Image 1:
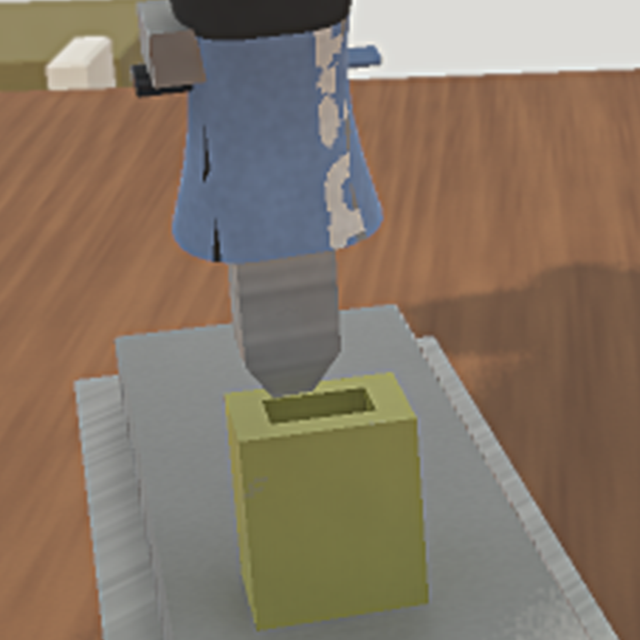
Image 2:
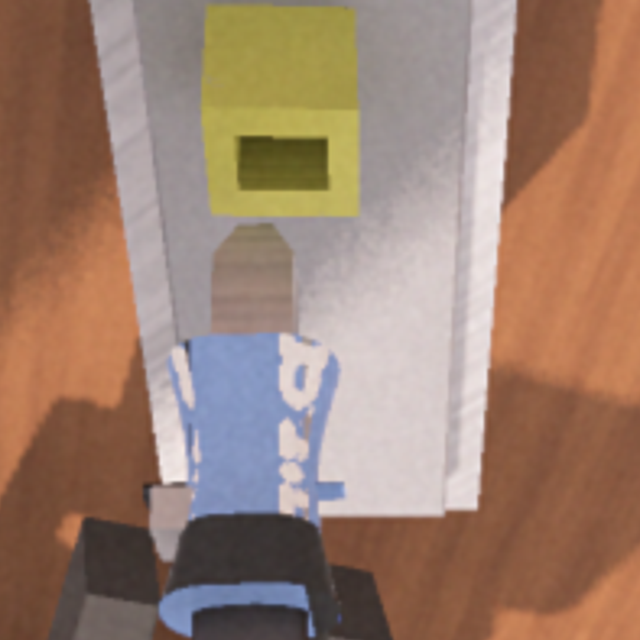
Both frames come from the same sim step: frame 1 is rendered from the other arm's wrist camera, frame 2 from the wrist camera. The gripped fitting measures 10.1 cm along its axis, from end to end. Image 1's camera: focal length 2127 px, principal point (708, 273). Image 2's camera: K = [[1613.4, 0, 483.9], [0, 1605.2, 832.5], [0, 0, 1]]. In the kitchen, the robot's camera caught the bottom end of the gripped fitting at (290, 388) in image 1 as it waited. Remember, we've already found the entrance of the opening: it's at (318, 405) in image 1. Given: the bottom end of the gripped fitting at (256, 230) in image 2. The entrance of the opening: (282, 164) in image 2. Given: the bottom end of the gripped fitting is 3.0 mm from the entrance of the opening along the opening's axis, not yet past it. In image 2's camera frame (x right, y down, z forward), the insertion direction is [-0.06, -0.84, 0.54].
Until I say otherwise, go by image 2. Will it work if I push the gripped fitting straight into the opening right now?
Not yet. Tilt the gripped fitting's tail end 14° towards the camera, pivoting on its tip. Twist it 3° clockwise, as seen from its tail end. Move the gripped fitting 2 mm right and 4 mm towards the camera. Then slide it straight in.

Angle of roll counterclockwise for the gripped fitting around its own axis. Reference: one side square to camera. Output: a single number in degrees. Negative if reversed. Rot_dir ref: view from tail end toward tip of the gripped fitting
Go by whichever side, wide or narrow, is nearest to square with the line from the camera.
8

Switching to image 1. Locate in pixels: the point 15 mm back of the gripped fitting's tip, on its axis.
(276, 195)

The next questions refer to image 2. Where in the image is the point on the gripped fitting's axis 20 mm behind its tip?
(253, 446)

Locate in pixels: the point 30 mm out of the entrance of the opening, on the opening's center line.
(279, 428)

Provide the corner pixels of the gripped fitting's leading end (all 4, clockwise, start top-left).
(238, 224), (272, 223), (274, 237), (241, 238)

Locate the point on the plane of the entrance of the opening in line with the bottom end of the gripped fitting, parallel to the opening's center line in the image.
(257, 207)

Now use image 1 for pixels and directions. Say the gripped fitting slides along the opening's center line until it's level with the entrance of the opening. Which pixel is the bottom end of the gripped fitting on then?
(294, 429)
